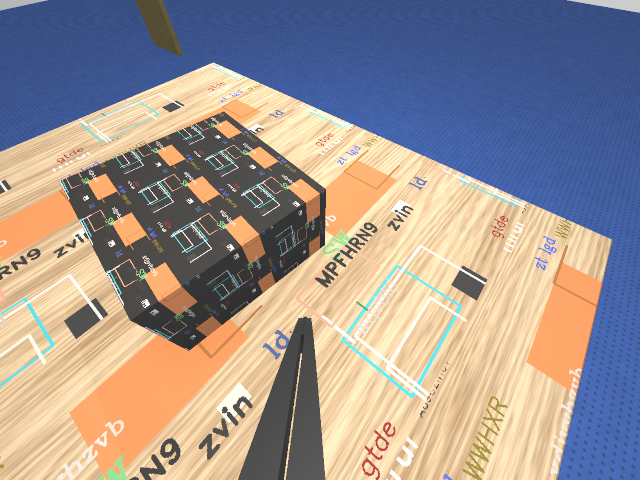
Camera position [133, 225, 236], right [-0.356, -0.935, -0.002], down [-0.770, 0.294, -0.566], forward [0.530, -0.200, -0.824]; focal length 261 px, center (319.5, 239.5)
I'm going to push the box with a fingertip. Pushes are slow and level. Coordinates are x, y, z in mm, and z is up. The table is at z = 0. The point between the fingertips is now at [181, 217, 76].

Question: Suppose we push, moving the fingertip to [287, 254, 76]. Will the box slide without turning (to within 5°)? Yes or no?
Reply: Yes

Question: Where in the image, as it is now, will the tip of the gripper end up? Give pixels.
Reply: [217, 215]

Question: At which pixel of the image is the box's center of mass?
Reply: [208, 217]
